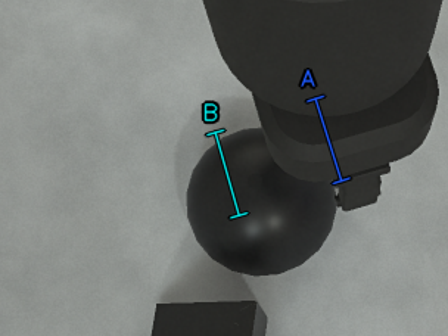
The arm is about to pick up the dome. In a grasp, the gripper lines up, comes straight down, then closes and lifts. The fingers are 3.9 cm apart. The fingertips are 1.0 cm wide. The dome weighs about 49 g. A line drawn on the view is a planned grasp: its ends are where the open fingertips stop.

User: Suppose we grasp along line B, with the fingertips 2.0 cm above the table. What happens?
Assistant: A finger hits the dome on the way in.
